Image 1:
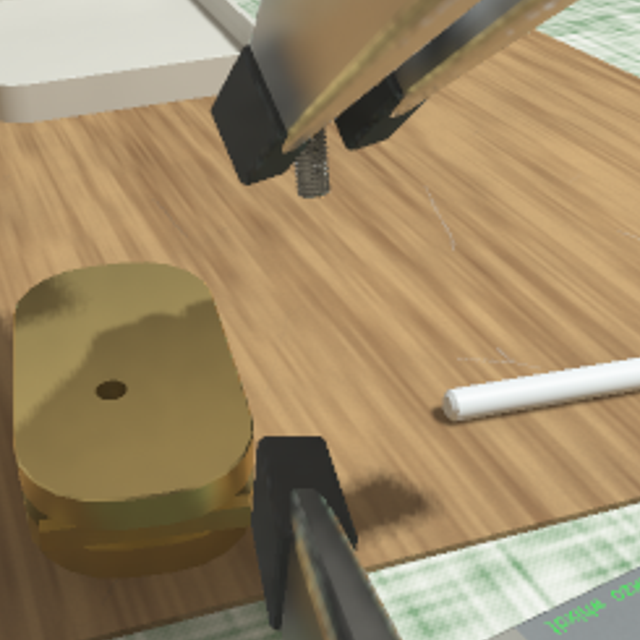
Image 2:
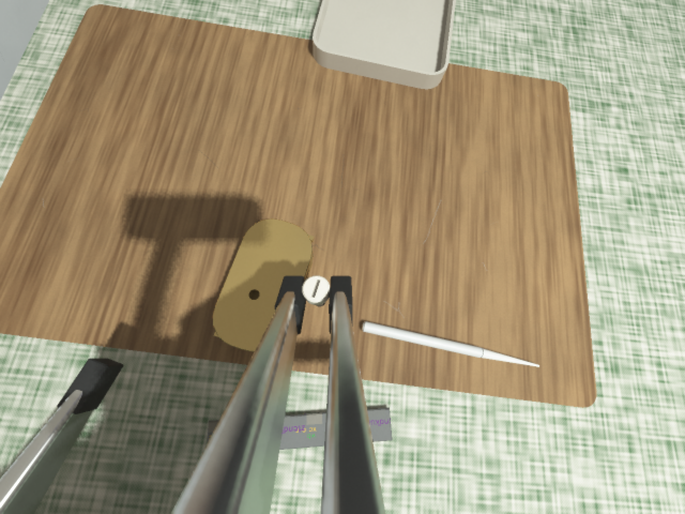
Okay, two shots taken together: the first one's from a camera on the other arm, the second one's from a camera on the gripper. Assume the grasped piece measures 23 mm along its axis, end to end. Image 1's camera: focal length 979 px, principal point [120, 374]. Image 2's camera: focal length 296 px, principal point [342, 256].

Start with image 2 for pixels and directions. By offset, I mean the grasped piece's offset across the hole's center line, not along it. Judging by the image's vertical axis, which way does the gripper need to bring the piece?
Up
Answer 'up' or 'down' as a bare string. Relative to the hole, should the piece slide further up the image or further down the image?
up
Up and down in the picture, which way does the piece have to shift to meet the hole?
Up
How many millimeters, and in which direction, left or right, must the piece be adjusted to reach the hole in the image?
39.0 mm, left
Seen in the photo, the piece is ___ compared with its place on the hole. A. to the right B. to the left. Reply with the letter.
A
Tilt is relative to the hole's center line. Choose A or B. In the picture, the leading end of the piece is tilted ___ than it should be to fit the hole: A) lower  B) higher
A
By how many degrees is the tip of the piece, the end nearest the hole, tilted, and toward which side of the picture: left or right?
4° to the right
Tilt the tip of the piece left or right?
Left
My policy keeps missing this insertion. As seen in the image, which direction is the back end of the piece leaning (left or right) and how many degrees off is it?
Left, 4 degrees
